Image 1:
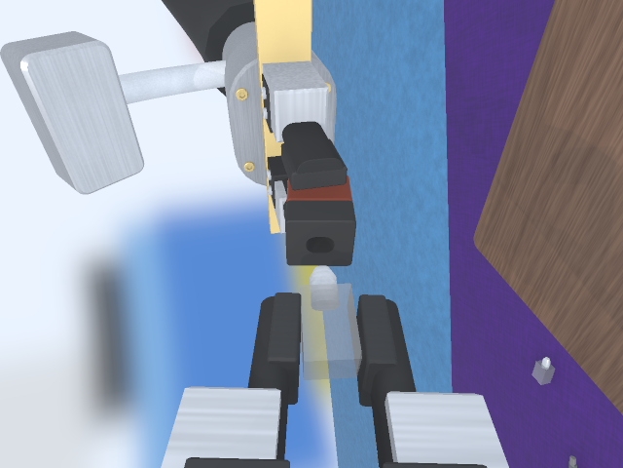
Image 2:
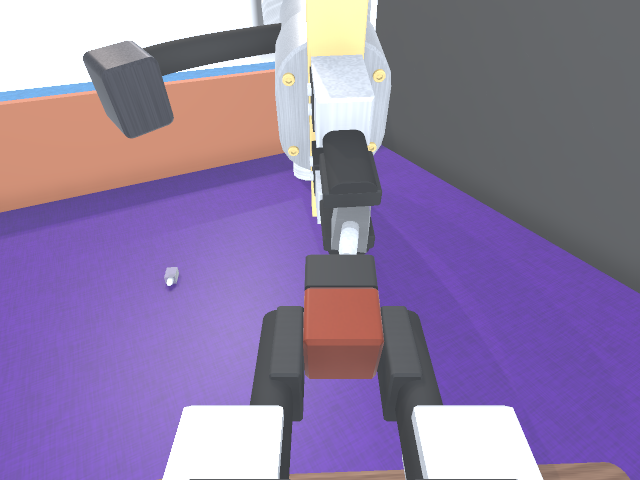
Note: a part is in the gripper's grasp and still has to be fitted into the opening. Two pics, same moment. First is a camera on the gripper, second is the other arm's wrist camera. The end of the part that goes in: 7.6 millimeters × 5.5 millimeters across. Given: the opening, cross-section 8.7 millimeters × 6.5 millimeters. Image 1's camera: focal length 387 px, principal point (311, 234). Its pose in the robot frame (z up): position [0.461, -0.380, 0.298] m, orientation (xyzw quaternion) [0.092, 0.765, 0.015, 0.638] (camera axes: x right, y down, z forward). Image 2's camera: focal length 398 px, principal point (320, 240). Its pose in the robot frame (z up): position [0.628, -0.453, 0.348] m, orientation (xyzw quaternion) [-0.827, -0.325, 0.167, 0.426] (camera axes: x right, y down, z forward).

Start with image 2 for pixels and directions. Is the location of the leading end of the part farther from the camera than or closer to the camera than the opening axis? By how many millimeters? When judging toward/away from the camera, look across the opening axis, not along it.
0.6 mm farther
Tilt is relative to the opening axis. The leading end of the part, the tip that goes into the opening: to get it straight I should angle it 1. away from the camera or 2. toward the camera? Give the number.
1
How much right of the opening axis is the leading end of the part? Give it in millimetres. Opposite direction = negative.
2.6
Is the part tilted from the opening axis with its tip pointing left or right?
left
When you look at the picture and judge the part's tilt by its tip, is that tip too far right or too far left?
The tip is too far left.
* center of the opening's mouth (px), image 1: (320, 245)
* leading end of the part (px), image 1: (321, 268)
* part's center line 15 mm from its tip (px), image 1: (326, 315)
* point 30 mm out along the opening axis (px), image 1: (323, 329)
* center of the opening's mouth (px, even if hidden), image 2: (338, 276)
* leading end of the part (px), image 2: (346, 257)
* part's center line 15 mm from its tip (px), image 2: (351, 223)
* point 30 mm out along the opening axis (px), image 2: (335, 203)
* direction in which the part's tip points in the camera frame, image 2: [-0.14, 0.70, -0.70]
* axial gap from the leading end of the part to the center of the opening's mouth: 7.2 mm
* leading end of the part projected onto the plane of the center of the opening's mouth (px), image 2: (347, 277)
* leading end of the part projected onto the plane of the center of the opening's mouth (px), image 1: (321, 251)
